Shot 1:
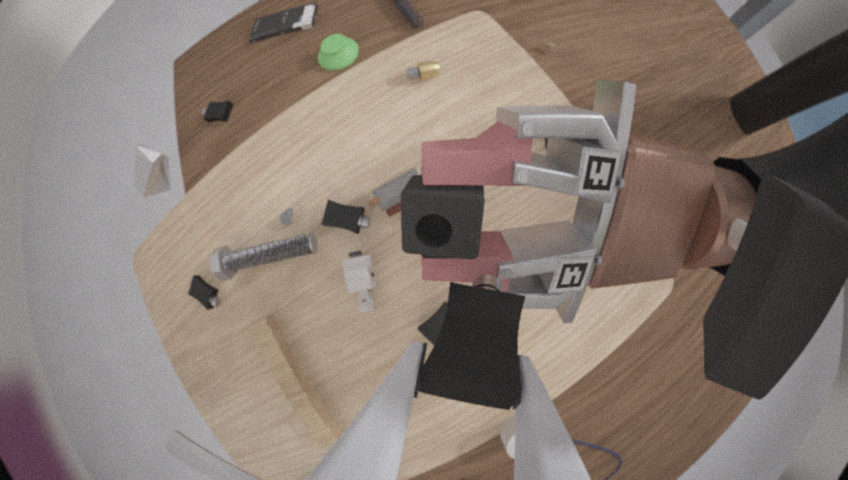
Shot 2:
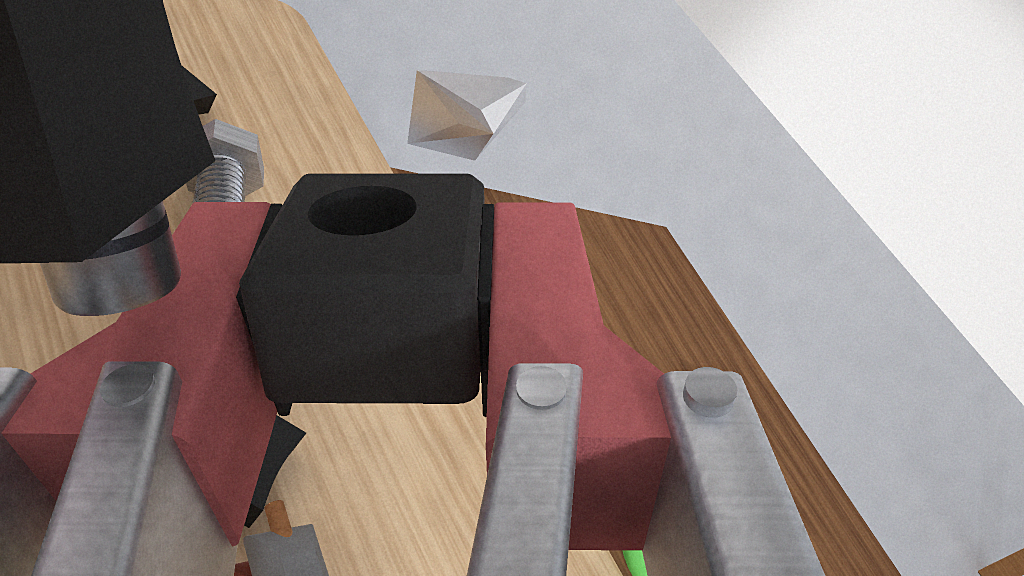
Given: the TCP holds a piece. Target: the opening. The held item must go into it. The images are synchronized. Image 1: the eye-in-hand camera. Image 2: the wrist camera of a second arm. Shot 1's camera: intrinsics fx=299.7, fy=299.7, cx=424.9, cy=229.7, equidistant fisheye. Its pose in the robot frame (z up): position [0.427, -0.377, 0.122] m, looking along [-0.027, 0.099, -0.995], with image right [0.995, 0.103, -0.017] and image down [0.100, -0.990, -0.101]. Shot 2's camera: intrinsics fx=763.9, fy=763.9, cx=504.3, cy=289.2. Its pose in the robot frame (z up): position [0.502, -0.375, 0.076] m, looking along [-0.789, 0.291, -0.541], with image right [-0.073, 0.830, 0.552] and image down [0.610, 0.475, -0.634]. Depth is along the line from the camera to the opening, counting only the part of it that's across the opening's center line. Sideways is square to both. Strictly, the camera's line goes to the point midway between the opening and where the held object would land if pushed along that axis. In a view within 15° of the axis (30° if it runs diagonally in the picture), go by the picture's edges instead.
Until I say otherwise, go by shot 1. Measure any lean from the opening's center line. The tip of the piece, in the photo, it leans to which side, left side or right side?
right

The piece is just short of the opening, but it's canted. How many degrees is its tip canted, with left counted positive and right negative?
-6.7°

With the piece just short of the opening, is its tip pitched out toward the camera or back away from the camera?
Out toward the camera

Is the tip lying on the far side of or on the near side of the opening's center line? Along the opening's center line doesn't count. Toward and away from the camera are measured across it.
far side

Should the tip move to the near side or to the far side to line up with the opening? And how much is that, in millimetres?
near side, 19 mm

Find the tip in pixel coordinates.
(487, 286)

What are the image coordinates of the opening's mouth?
(433, 231)

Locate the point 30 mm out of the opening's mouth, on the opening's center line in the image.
(418, 289)

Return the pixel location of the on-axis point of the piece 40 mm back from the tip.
(469, 382)

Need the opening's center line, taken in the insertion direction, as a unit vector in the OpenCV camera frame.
[0.15, -0.46, 0.87]

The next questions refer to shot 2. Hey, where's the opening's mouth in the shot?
(362, 209)

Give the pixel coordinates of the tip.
(120, 289)

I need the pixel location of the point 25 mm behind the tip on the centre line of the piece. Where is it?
(35, 5)

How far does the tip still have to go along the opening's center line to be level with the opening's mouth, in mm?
2 mm

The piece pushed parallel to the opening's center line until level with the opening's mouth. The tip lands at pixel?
(125, 305)

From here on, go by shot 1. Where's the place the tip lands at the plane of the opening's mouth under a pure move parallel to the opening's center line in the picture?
(487, 283)

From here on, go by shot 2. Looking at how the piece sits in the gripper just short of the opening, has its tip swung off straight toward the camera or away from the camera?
Its tip has swung 7.0° toward the camera.

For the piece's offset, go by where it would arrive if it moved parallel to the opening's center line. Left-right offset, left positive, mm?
25 mm

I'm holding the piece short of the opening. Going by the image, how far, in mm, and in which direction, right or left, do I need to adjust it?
25 mm, right
